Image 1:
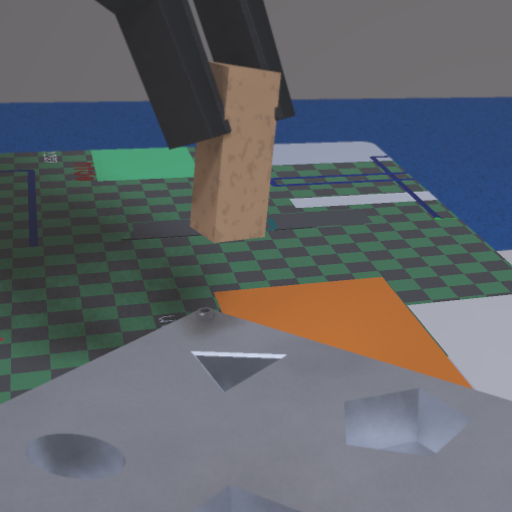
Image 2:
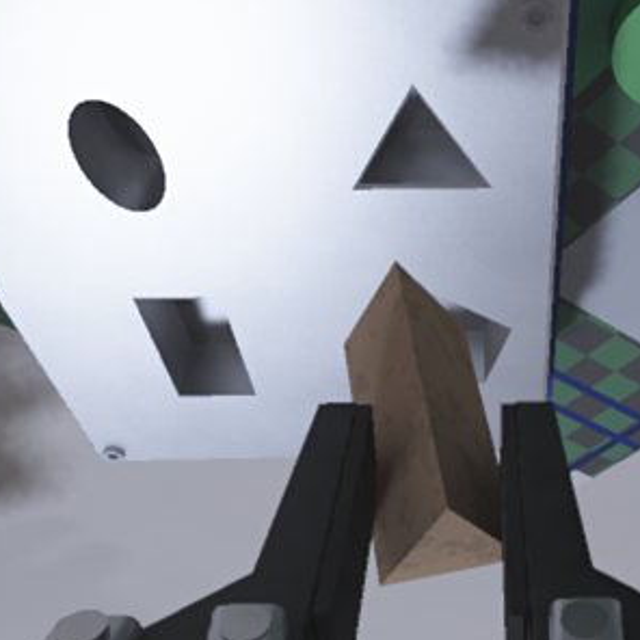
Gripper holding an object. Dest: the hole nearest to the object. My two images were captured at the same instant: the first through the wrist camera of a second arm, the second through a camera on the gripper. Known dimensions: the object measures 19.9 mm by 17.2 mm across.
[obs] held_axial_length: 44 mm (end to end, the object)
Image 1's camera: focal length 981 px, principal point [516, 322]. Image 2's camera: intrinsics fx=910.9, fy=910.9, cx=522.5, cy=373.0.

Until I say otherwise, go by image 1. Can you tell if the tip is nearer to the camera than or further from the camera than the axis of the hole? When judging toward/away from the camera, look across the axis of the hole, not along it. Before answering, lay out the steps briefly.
Image 1: tip at [223, 235], hole at [234, 365]
Image 2: tip at [401, 311], hole at [419, 156]
Let g be the gap along the axis, d the offset away from image 1's camera, and s the offset to the right in image 1
s ≈ -1.3 mm
In image 1 it looks 34.5 mm out along the axis: 0.89 g + 0.46 d = 34.5
In image 2 it looks 24.3 mm out along the axis: 0.63 g - 0.58 d + 0.52 s = 24.3
Solving: g = 39.1 mm, d = -0.6 mm
Final answer: Nearer

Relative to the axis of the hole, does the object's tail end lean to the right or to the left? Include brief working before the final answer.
Tip at [223, 235]
30 mm back along its center line: [233, 120]
If it were straight, that would be at [217, 122]
The difference has a component of 15.5 px to the right
At about 4.1 px/mm, that's 15.5 / 4.1 = 3.8 mm
Its tail end leans asin(3.8 / 30) = 7° that way, so its tip points to the left
Final answer: Right

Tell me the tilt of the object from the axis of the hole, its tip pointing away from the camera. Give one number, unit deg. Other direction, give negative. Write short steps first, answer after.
If it were straight, the object would be seen about 70° from end-on
It's seen about 79° from end-on
Its tail end leans 79 - 70 = 9° further from the camera, so its tip points nearer to the camera
Final answer: -9

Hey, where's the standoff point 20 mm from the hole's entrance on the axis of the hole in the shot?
[231, 300]

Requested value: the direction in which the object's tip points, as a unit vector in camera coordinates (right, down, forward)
[-0.16, 0.96, 0.24]

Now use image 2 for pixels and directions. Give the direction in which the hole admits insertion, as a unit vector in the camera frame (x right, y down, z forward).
[-0.03, -0.79, 0.61]

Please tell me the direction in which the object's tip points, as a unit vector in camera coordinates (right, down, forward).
[-0.23, -0.77, 0.60]

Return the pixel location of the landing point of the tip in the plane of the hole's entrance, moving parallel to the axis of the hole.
[411, 154]

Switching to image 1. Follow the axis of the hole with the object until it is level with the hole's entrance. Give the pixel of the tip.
[229, 366]

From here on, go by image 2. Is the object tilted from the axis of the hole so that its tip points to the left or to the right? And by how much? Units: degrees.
Left, 11°
